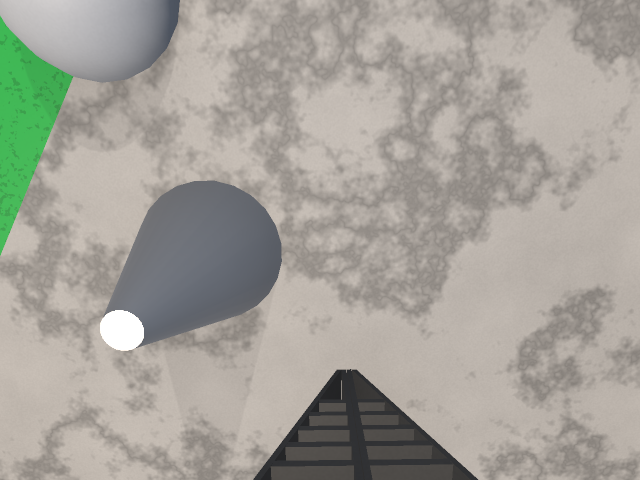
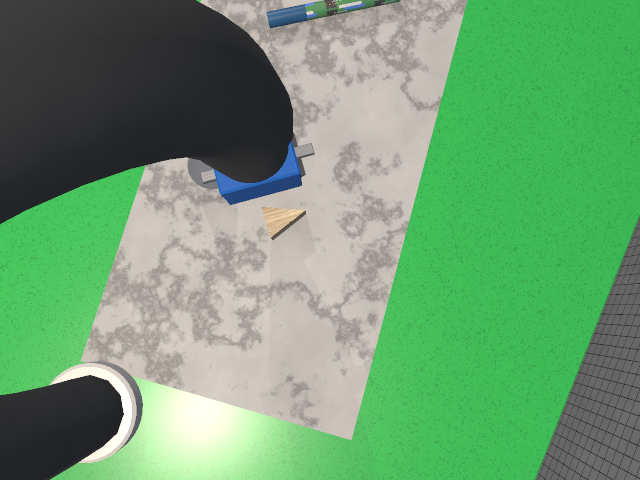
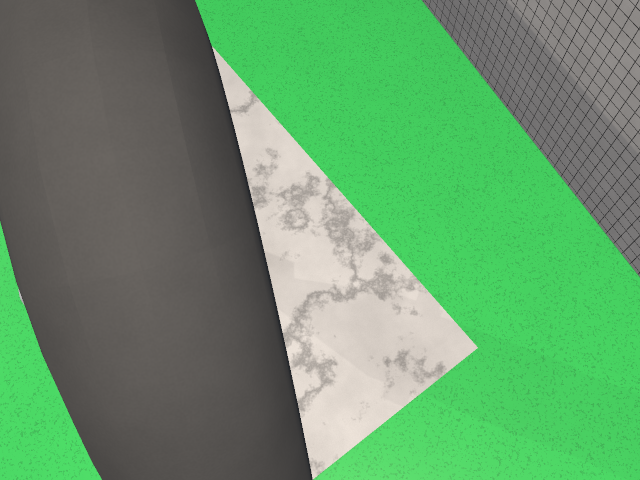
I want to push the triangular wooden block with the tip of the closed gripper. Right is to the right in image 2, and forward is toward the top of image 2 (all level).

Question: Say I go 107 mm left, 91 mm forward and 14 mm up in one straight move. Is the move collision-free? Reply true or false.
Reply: false
